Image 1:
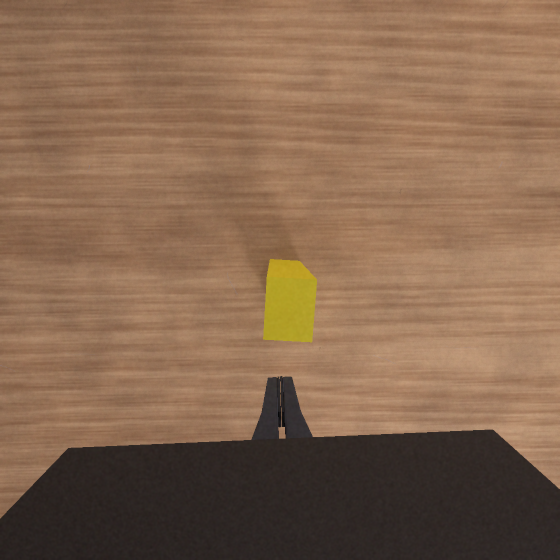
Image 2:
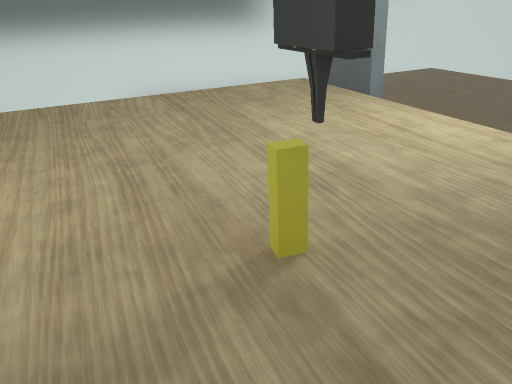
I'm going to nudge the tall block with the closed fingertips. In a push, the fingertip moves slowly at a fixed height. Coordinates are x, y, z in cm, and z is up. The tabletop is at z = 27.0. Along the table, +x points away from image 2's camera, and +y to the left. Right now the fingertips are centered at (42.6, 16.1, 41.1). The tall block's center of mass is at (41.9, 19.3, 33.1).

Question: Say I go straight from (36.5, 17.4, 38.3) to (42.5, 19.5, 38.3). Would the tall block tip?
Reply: Yes
